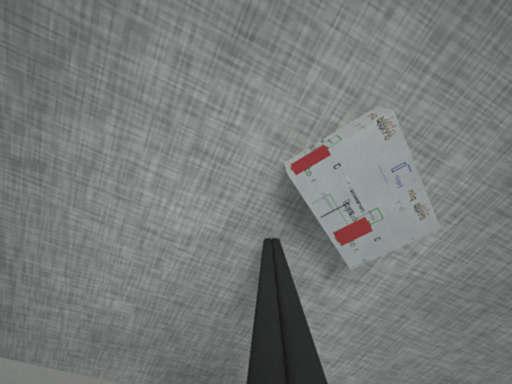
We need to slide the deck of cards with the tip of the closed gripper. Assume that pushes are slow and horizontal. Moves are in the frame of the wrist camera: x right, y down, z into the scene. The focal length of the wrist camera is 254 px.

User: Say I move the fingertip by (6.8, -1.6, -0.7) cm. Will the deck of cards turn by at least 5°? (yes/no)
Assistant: yes
